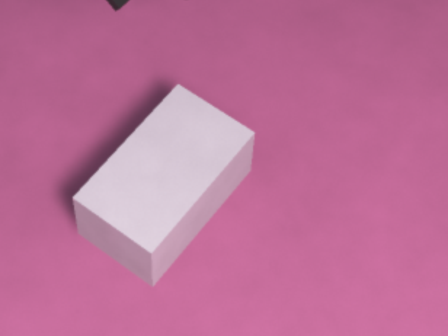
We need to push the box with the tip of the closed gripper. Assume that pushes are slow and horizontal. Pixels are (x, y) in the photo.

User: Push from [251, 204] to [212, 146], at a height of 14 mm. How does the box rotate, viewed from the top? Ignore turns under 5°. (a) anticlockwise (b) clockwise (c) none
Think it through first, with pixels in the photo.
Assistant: In the photo, it goes mostly up.
The center of mass is at [165, 183]. Projected to the push's height, it's at [165, 188].
The push's line passes right of the center of mass.
Pushing up, right of the center of mass, turns it counterclockwise.
Answer: a
